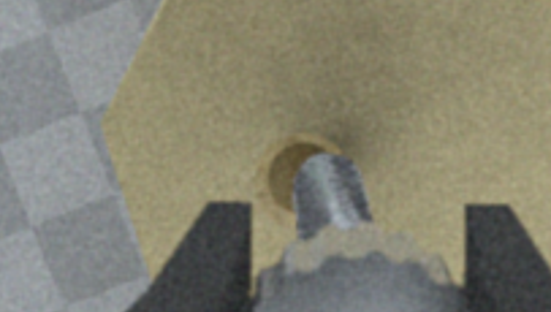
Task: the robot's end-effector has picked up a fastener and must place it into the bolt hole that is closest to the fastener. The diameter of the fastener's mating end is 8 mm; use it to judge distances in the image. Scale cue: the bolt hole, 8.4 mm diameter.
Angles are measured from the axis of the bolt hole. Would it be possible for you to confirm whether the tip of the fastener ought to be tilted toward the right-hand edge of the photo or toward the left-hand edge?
It ought to be tilted toward the right-hand edge.
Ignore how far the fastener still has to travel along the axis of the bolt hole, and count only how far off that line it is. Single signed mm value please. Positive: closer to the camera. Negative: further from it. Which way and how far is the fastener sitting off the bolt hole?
1.5
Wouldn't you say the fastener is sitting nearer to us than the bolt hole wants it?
Yes
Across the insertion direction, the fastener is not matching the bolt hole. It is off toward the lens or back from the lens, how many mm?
Toward the lens, 1.5 mm.
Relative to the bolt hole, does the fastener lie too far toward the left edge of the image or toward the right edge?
It lies too far toward the right edge.
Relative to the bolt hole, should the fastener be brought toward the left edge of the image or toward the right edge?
It should be brought toward the left edge.
